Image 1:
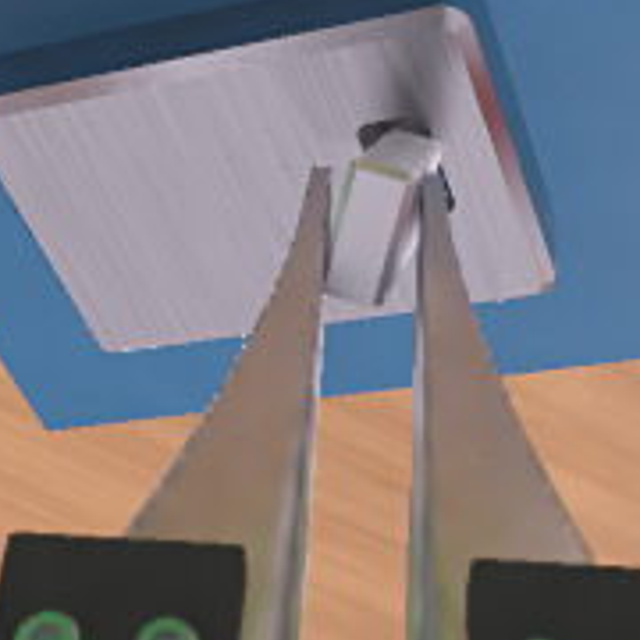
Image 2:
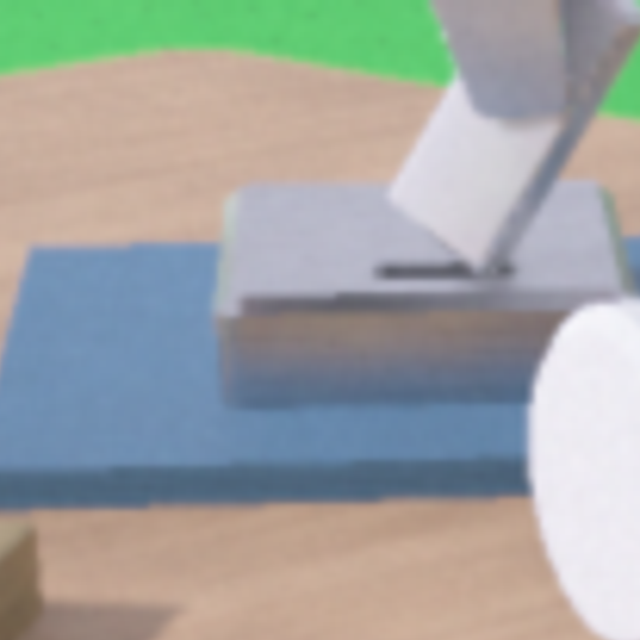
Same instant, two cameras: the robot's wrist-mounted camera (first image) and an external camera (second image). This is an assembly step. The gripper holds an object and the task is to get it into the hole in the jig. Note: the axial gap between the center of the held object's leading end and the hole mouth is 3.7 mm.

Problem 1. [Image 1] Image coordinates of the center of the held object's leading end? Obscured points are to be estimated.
(402, 189)
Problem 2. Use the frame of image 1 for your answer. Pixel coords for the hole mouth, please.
(406, 170)
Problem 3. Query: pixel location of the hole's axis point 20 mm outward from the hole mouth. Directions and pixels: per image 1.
(388, 284)
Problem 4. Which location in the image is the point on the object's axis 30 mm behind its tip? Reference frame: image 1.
(370, 228)
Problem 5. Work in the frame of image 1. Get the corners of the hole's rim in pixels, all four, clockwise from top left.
(352, 125), (422, 113), (459, 212), (392, 223)
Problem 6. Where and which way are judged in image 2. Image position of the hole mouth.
(445, 270)
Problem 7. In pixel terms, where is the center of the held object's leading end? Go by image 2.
(443, 237)
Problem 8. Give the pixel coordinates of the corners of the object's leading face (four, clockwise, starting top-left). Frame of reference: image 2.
(391, 205), (411, 203), (494, 269), (475, 271)
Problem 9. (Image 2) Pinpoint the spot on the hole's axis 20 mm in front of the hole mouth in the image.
(434, 89)
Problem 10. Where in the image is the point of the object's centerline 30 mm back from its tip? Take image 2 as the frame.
(575, 12)
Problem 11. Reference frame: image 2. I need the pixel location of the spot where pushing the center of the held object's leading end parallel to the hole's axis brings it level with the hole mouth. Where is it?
(445, 270)
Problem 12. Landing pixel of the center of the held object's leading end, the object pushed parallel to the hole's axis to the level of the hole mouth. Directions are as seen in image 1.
(405, 170)
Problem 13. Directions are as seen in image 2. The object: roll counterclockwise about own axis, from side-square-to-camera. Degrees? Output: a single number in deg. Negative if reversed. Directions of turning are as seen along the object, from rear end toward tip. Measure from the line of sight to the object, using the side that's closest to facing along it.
-20
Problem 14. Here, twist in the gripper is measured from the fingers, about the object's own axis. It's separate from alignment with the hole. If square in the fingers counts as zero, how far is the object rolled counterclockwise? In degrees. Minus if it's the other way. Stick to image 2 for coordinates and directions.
-13
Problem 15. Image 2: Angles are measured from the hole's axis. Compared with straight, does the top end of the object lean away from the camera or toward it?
toward
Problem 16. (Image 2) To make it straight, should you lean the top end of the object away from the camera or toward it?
away
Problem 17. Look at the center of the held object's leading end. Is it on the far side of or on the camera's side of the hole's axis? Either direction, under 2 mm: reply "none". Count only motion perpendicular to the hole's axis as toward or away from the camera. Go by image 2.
none
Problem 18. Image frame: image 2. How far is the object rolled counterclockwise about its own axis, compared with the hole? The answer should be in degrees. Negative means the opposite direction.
-29
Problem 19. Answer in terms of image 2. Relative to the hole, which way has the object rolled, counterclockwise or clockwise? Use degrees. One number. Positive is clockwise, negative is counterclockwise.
+29
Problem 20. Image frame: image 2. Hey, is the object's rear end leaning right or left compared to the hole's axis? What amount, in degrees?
right, 32°
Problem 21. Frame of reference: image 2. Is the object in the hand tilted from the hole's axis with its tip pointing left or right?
left
